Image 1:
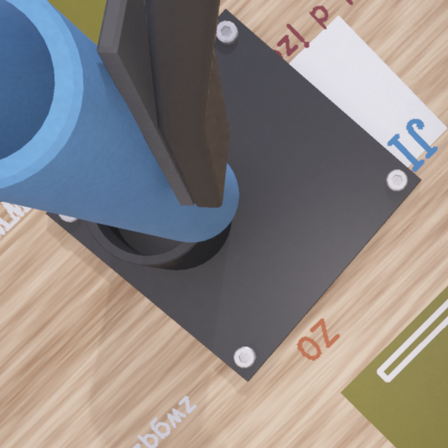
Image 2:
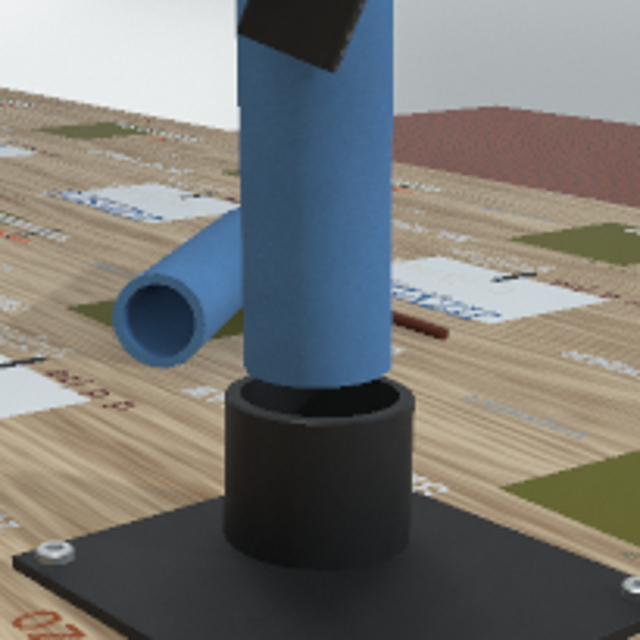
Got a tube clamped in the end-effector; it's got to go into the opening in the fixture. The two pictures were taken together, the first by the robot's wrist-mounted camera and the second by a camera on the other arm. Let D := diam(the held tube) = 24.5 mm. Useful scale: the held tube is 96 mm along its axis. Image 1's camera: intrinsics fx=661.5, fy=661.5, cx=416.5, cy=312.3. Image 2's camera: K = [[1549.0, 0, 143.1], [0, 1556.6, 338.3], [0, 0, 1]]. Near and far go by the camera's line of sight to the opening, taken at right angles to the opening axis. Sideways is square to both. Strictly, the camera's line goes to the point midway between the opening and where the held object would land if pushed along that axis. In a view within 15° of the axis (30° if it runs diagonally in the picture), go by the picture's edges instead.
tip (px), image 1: (189, 193)
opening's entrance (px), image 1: (146, 202)
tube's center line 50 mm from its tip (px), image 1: (118, 156)
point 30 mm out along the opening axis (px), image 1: (99, 182)
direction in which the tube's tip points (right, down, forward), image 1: [-0.09, -0.05, 1.00]
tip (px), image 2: (317, 364)
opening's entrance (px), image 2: (319, 392)
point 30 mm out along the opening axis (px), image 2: (323, 225)
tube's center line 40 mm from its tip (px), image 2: (315, 124)
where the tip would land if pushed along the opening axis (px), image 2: (316, 417)
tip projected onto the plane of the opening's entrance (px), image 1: (199, 199)

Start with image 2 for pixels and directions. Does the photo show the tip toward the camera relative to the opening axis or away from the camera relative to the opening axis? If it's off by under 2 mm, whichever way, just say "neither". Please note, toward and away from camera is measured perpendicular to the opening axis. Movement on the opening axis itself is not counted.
toward

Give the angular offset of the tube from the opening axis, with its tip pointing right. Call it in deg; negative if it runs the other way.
2

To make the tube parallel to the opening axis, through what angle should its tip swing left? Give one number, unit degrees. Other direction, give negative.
2

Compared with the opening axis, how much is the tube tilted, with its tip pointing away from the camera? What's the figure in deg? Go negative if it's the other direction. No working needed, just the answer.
1

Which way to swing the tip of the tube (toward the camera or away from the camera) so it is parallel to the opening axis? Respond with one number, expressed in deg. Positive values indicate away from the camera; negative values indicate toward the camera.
-1
